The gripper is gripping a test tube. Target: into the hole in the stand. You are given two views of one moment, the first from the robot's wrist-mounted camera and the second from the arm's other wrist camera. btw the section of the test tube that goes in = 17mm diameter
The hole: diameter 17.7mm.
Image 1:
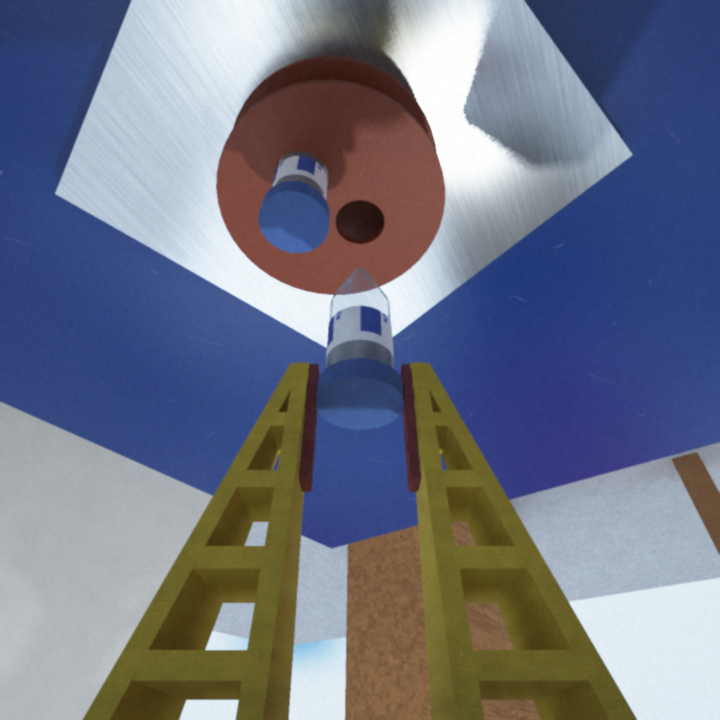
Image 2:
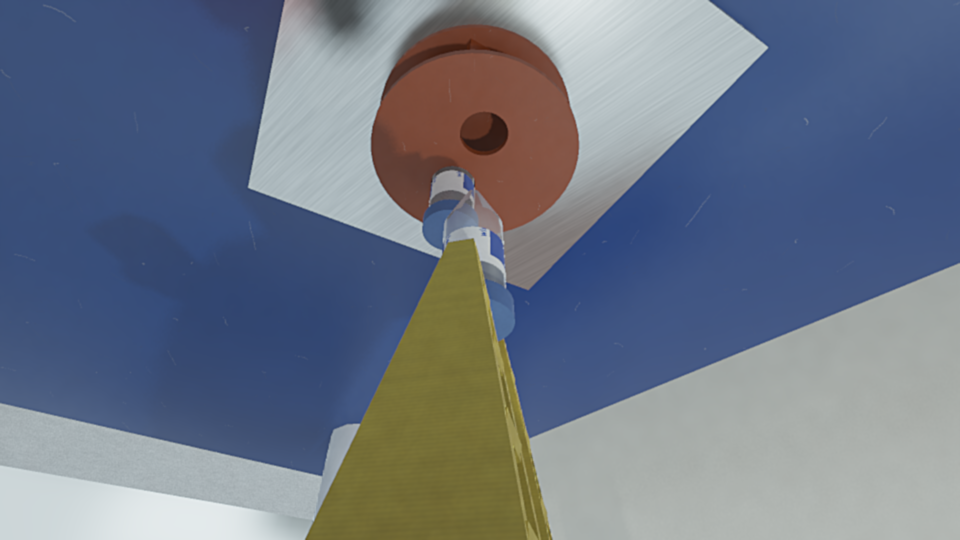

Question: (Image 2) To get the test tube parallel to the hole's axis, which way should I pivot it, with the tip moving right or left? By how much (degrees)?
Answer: 0.0°
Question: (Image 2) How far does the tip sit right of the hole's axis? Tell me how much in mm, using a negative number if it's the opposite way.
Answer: -4
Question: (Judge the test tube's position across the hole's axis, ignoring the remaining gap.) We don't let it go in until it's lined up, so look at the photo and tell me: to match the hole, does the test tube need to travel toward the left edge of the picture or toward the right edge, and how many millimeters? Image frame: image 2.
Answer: Toward the right edge, 4 mm
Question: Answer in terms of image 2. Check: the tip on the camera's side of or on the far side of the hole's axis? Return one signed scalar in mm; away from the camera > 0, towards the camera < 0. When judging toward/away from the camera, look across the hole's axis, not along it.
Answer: 1
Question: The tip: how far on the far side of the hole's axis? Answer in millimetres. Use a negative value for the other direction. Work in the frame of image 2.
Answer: 1
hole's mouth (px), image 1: (360, 222)
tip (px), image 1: (359, 273)
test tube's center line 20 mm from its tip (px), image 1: (359, 319)
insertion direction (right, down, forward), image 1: [0.00, -0.75, 0.66]
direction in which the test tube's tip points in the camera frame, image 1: [0.00, -0.75, 0.66]
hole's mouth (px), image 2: (484, 134)
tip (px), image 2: (473, 195)
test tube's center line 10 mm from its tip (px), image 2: (473, 216)
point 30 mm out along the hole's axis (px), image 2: (485, 185)
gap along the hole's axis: 34 mm
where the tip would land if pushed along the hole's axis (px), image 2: (474, 136)
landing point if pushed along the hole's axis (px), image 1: (359, 213)
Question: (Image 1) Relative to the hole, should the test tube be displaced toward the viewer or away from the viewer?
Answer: Away from the viewer
